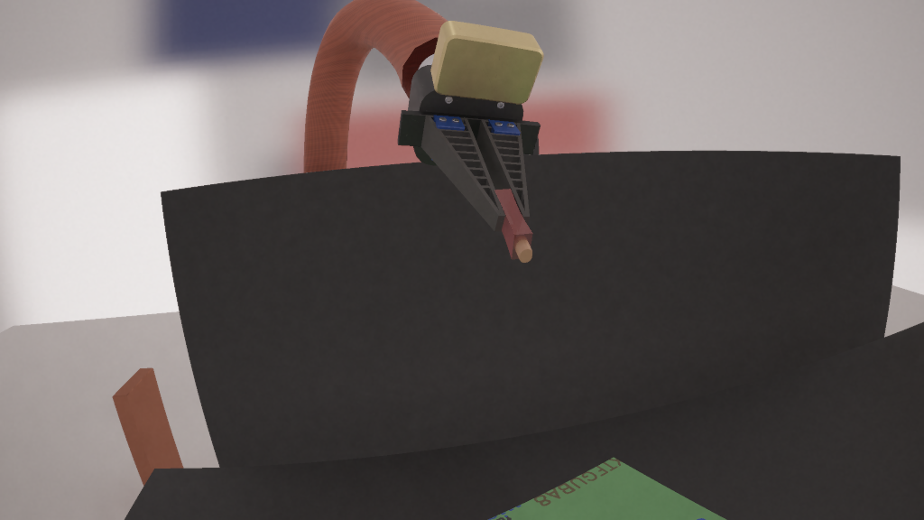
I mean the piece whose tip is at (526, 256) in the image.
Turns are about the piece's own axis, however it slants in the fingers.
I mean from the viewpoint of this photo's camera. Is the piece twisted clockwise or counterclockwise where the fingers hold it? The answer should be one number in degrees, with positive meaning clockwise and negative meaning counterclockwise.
-8

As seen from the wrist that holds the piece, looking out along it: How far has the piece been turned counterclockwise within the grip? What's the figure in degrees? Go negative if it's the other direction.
-8

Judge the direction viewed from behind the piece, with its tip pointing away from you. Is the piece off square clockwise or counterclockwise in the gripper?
Clockwise
